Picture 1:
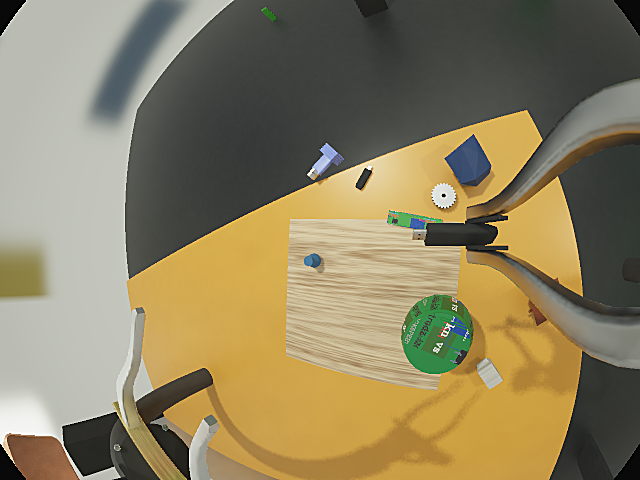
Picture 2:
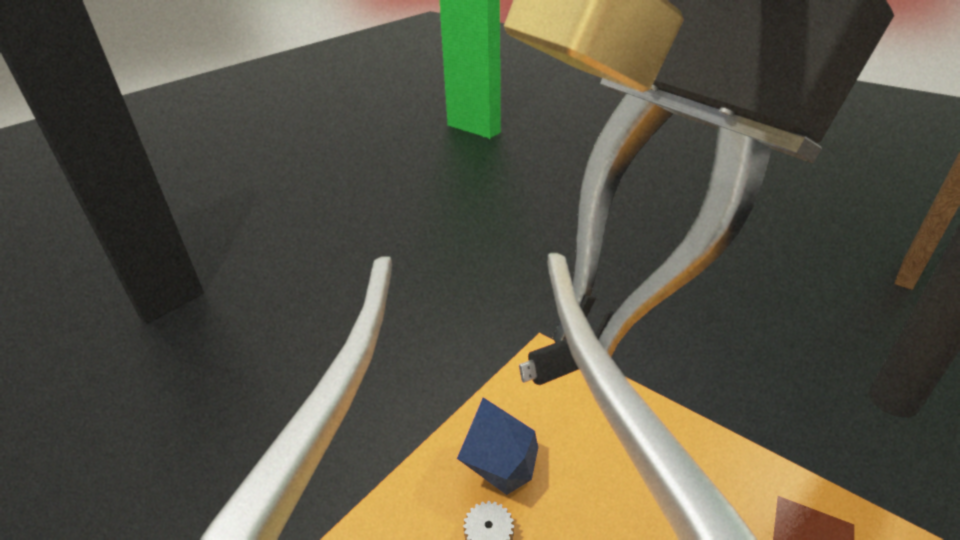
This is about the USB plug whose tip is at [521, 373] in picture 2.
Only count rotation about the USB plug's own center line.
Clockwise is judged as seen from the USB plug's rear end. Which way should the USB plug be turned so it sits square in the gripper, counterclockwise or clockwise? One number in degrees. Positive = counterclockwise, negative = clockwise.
32
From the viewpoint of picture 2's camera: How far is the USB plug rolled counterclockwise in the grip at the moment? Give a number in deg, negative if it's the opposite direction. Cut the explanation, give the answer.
32
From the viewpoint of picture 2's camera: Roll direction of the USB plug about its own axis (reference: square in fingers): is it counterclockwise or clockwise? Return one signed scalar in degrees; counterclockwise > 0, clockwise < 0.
32
